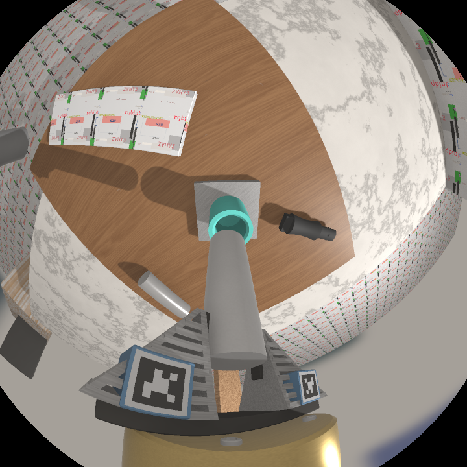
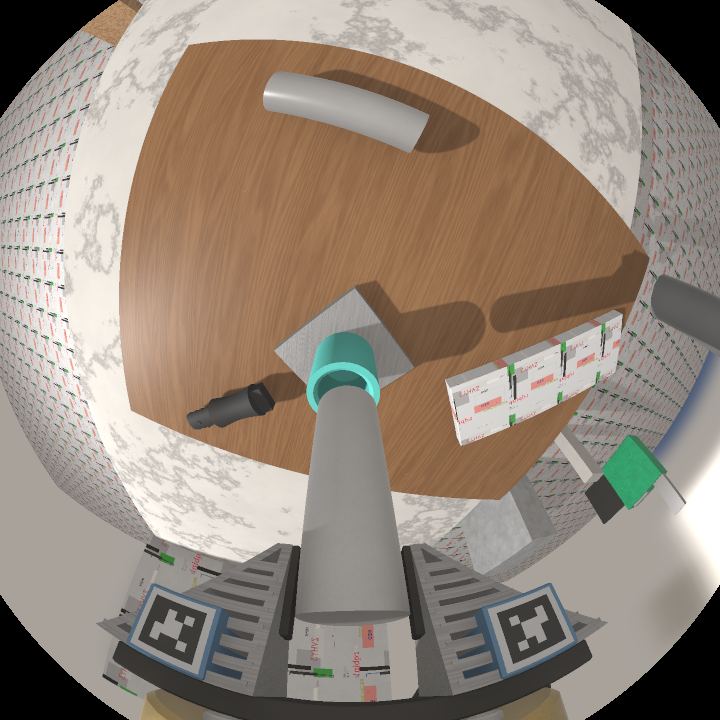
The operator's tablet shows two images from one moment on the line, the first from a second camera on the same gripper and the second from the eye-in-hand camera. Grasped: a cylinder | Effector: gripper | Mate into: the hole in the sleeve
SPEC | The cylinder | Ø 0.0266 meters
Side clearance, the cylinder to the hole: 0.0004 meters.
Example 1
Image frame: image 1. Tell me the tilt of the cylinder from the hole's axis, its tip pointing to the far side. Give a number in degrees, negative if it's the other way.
0
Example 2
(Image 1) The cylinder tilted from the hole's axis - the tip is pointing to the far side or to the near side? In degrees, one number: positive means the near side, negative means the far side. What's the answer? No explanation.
0
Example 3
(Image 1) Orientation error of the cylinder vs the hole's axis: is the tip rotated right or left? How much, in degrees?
Right, 2°
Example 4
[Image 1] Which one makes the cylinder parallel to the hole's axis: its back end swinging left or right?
Right
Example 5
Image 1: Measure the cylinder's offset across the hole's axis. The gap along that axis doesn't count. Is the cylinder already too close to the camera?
No
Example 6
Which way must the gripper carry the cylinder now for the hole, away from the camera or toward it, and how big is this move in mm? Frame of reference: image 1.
Toward the camera, 1.3 mm.
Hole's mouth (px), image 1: [230, 231]
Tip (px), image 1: [227, 244]
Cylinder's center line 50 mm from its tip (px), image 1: [230, 296]
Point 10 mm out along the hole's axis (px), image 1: [231, 236]
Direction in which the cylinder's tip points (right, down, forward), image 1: [-0.05, -0.49, 0.87]
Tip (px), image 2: [347, 410]
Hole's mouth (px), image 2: [343, 394]
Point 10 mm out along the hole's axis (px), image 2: [342, 406]
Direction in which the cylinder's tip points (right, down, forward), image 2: [-0.04, -0.42, 0.91]
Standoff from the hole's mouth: 18.5 mm
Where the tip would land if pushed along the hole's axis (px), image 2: [347, 388]
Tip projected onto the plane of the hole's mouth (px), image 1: [225, 233]
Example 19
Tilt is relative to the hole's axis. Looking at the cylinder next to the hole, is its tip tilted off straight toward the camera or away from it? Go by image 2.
Its tip is tilted off away from the camera.
